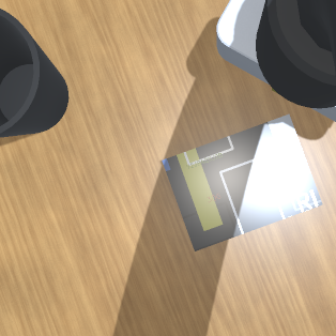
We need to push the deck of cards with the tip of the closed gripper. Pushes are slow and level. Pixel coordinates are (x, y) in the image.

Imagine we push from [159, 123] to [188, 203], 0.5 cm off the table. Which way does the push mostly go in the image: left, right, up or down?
down

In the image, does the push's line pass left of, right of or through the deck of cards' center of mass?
Left of it

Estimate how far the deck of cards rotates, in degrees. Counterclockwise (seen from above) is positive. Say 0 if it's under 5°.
36
